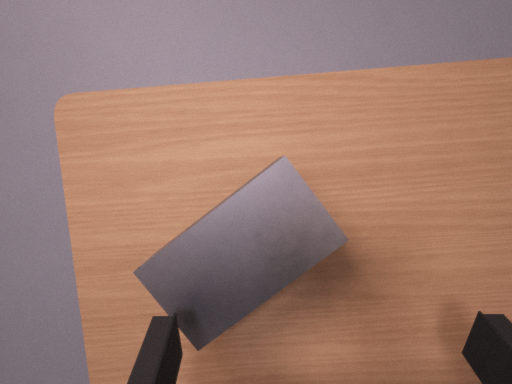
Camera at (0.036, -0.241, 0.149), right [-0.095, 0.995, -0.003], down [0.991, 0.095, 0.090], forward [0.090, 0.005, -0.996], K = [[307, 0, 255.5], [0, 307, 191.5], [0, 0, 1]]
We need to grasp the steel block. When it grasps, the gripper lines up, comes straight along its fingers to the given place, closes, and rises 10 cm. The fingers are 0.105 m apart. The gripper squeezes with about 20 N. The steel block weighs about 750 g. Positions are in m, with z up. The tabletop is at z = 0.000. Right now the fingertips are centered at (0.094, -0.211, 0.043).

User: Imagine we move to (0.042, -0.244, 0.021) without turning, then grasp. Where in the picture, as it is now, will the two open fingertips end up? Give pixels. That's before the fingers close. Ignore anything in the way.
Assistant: (122, 179) and (374, 178)

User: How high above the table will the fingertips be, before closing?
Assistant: 0.021 m

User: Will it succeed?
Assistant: No
